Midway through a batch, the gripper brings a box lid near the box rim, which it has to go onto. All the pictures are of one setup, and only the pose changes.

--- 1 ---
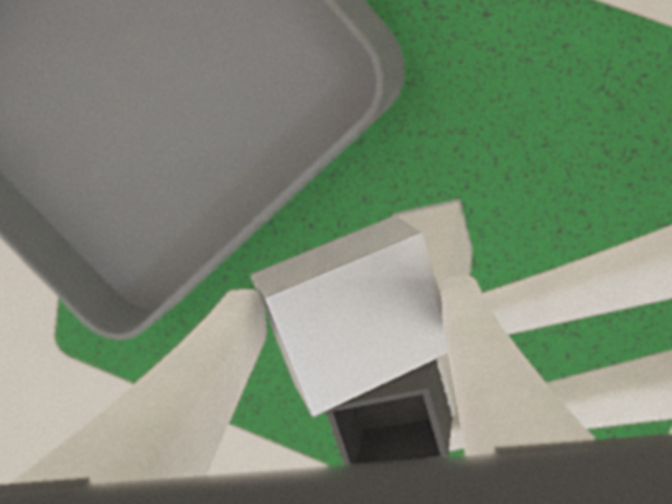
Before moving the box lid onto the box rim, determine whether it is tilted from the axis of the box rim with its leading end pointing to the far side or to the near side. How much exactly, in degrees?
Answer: 12° to the far side

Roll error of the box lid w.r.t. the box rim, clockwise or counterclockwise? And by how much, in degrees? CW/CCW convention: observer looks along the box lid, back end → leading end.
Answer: 2° counterclockwise

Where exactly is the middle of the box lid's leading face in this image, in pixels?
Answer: (345, 300)

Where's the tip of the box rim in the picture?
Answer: (387, 434)

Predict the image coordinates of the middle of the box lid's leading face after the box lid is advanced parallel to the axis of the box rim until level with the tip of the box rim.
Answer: (354, 279)

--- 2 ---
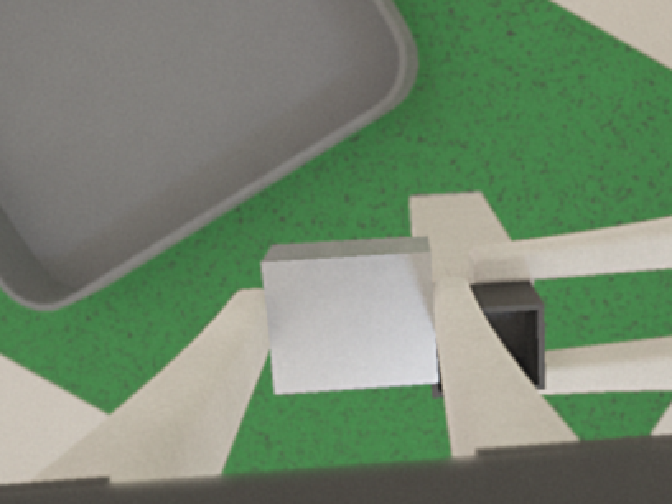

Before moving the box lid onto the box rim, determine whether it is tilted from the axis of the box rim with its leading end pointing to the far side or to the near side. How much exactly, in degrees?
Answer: 0°

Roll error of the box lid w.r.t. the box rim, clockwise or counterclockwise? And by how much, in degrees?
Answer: 0°

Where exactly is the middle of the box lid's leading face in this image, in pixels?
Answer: (355, 301)

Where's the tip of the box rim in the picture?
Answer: (487, 351)

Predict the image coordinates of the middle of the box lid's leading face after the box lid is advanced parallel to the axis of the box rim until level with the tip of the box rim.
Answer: (356, 297)

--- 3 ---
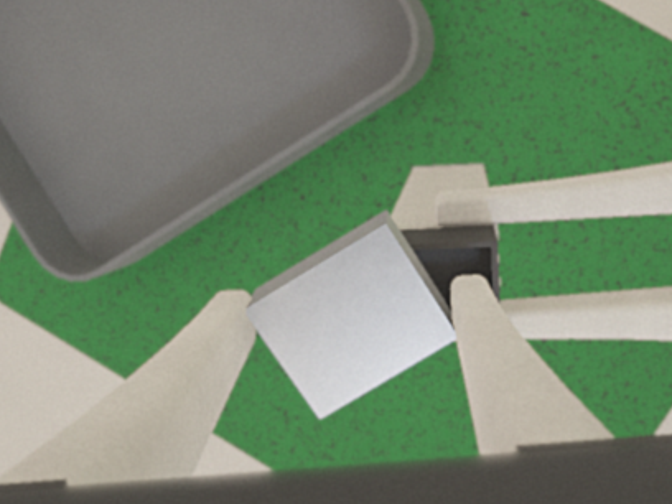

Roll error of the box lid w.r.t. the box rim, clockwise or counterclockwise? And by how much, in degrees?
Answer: 28° counterclockwise

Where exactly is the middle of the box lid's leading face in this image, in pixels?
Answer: (355, 301)

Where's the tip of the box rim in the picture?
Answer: (442, 287)

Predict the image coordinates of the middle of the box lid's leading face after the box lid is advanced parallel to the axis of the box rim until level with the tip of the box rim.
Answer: (362, 286)

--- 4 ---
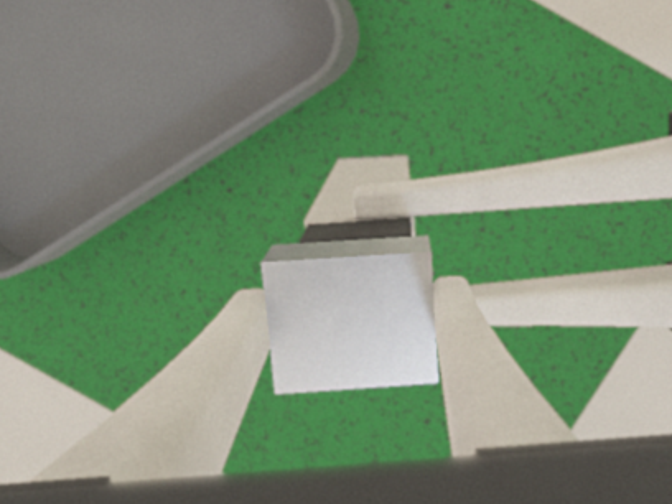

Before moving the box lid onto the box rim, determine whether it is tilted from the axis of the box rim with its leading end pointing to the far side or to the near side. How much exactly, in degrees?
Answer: 0°

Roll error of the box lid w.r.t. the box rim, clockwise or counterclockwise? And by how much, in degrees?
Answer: 0°

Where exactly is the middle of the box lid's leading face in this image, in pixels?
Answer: (355, 301)

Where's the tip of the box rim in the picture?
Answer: (359, 279)

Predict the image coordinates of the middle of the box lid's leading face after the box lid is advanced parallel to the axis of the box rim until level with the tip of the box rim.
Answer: (359, 279)

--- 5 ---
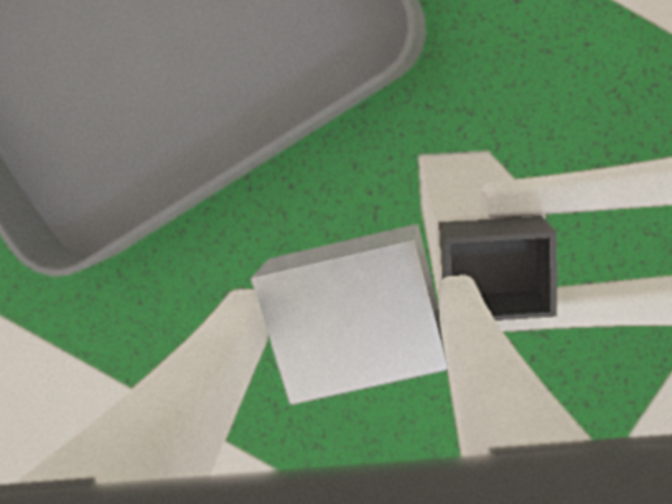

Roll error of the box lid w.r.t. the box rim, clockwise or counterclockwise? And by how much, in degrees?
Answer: 11° counterclockwise

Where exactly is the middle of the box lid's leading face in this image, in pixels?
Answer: (359, 301)

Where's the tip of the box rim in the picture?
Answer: (501, 278)

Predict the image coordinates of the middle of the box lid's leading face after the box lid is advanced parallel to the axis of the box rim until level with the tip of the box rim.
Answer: (362, 285)

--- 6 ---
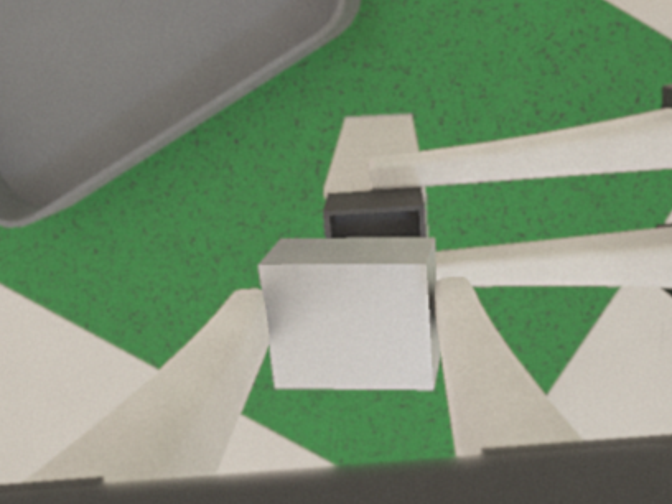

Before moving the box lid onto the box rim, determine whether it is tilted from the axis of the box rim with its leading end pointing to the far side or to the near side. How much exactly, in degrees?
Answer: 3° to the near side

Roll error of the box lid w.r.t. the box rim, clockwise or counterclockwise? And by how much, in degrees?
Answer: 0°

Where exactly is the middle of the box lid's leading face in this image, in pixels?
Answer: (362, 297)

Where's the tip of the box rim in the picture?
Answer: (376, 246)

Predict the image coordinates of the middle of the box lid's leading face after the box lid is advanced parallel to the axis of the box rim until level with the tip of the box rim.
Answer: (366, 244)
